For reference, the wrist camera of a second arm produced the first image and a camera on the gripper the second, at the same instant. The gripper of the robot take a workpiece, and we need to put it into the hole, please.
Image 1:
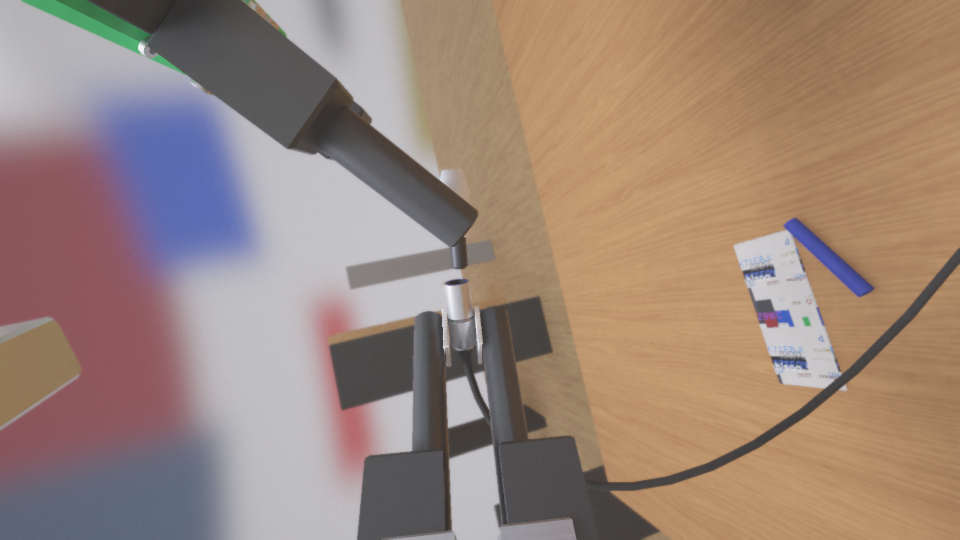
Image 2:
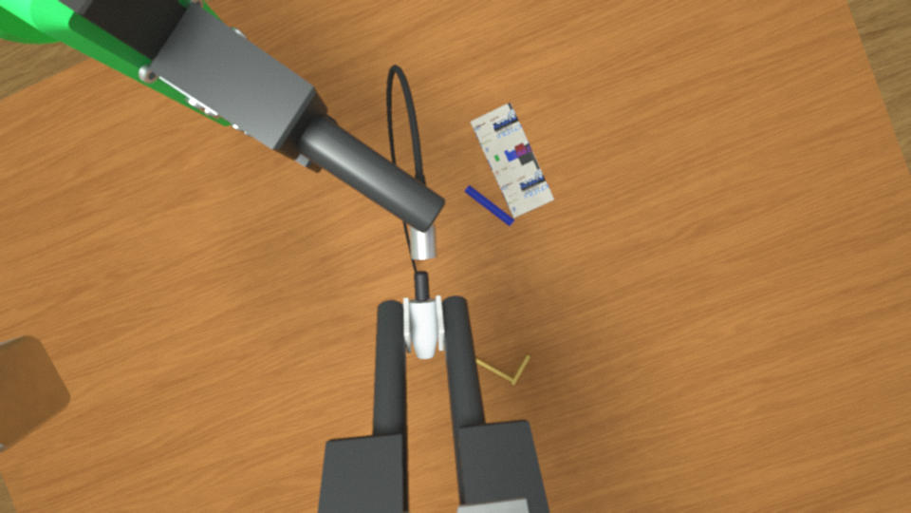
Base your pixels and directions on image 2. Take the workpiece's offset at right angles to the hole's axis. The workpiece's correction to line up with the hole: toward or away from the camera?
Toward

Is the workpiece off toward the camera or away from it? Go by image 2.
away

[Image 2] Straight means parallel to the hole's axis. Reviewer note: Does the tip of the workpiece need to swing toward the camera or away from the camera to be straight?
The tip needs to swing 2° away from the camera.

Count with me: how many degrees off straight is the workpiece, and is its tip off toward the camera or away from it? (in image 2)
2 degrees, toward the camera.

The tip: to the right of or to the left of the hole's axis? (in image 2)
Left
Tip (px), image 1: (459, 268)
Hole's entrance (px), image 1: (456, 282)
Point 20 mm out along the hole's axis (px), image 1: (450, 224)
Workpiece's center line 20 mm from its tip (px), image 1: (455, 208)
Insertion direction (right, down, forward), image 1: [0.10, 0.97, 0.23]
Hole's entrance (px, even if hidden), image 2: (424, 257)
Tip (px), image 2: (420, 271)
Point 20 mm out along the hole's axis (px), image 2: (427, 311)
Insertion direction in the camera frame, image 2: [-0.05, -1.00, -0.08]
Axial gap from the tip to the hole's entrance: 0.0051 m
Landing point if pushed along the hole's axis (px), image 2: (420, 257)
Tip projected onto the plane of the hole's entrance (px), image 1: (461, 282)
